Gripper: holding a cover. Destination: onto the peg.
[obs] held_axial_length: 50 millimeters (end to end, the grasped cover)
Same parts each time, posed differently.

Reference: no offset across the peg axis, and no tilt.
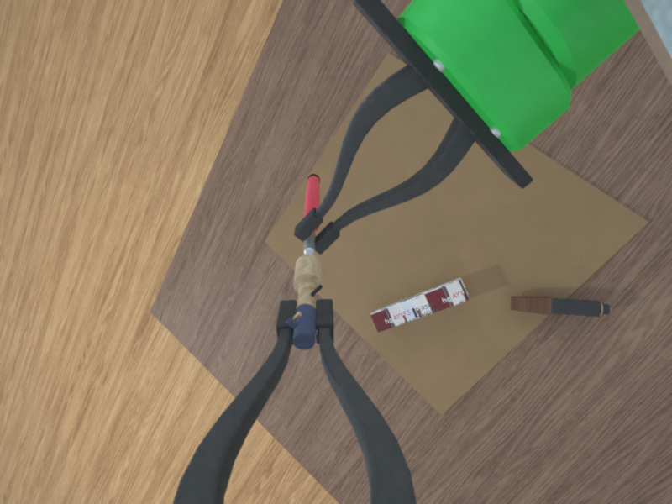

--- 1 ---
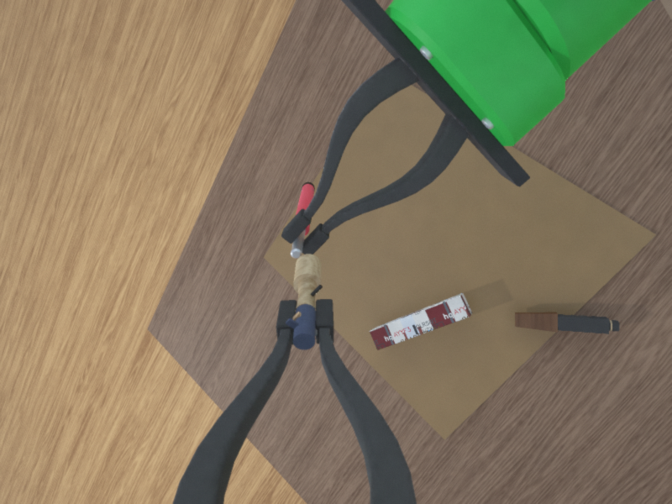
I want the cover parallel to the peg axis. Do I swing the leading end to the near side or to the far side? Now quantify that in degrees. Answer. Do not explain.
Far side, 4°
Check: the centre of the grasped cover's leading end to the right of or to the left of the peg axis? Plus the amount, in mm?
Right, 6 mm
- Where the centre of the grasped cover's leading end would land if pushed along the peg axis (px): x=309, y=261
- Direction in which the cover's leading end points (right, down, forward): [-0.04, -0.50, 0.87]
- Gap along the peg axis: 3 mm

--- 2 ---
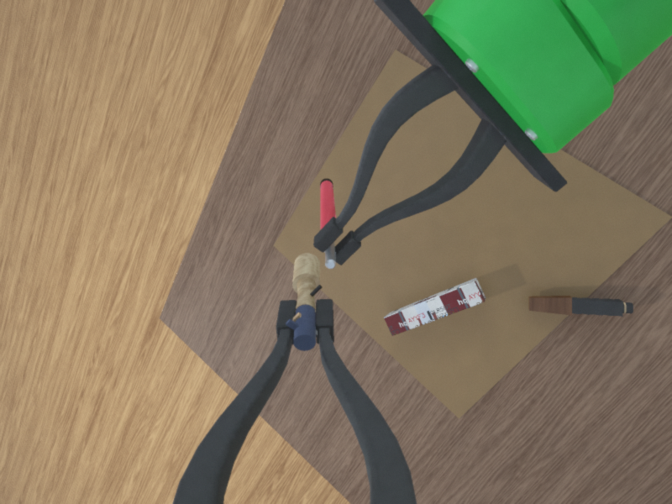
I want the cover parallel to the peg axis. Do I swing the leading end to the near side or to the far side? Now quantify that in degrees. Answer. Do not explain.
Far side, 1°
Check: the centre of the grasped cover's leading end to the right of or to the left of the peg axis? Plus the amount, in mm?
Left, 11 mm
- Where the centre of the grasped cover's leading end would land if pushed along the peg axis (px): x=307, y=262
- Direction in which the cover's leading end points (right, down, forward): [-0.05, -0.51, 0.86]
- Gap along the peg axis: 1 mm

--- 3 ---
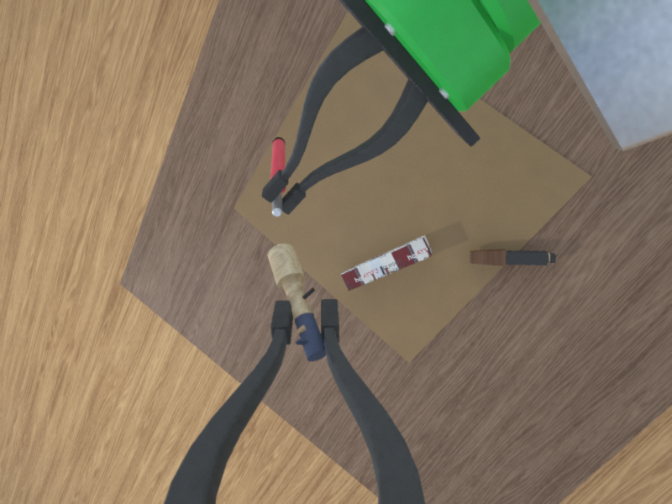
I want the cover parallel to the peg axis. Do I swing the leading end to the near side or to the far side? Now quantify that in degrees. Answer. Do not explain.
Far side, 14°
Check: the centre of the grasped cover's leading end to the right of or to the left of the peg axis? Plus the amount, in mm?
Right, 2 mm
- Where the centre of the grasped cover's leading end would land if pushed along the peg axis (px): x=281, y=213
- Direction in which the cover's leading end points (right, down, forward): [-0.35, -0.73, 0.58]
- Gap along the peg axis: 35 mm

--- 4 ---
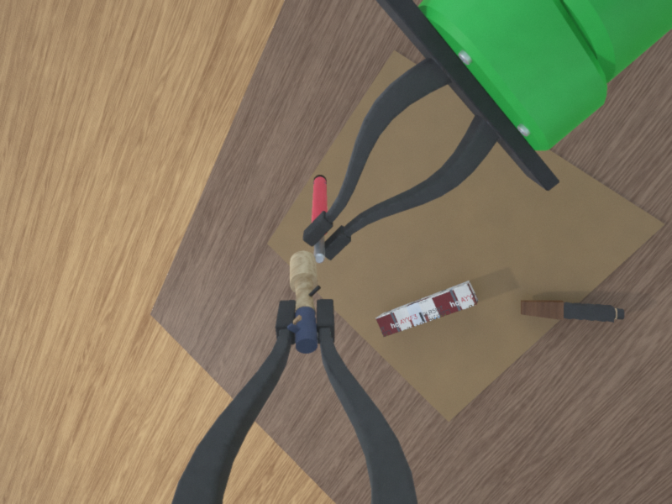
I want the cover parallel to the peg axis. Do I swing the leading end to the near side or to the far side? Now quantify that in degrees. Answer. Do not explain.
Far side, 4°
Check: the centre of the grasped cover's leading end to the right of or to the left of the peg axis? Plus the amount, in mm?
Left, 7 mm
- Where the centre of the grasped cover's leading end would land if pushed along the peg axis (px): x=303, y=260
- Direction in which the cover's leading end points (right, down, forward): [-0.10, -0.56, 0.82]
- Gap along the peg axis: 1 mm

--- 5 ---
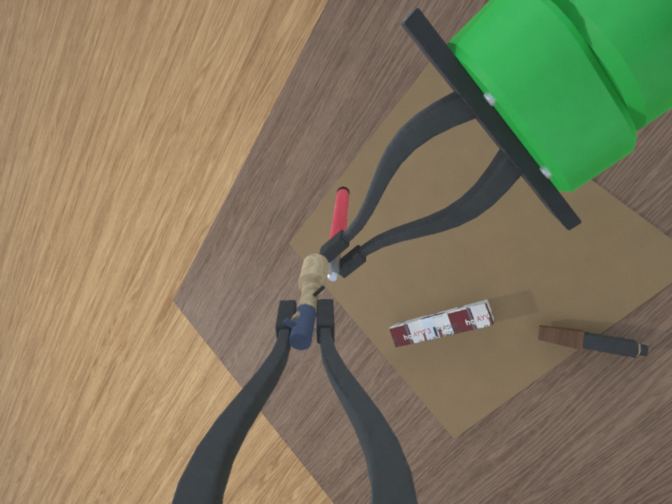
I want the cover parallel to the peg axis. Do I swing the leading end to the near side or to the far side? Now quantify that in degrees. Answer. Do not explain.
0°
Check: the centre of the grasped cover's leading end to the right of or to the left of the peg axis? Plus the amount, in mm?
Left, 9 mm
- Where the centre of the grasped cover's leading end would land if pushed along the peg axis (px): x=316, y=264
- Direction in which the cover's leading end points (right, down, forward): [0.06, -0.50, 0.86]
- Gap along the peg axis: 0 mm

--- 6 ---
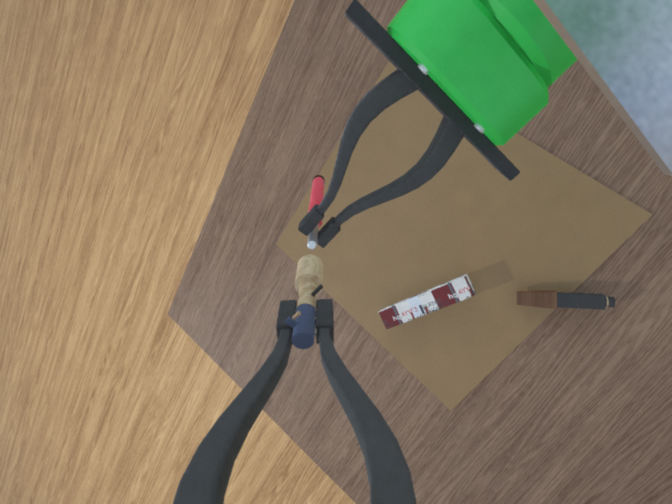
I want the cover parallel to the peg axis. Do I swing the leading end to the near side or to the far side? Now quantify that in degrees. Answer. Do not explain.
0°
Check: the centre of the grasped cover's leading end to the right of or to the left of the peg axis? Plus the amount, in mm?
0 mm
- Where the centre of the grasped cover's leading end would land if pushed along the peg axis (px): x=312, y=241
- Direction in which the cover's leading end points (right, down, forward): [-0.01, -0.48, 0.88]
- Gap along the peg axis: 24 mm
